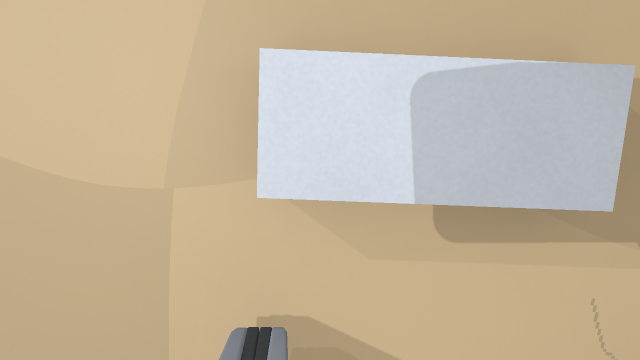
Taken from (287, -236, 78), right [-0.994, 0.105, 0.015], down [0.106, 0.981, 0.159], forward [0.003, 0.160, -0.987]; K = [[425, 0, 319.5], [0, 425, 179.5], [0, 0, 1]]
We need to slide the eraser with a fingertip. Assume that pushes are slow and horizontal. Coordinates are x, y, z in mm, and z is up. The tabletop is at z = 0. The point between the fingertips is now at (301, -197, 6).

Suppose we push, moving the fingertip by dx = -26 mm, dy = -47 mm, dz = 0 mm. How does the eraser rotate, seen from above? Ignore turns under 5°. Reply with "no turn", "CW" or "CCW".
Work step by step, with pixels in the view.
The push goes from (260, 335) to (381, 55).
In the view, it goes mostly up.
The center of mass is at (431, 130).
The push's line passes left of the center of mass.
Pushing up, left of the center of mass, turns it clockwise.
Answer: CW
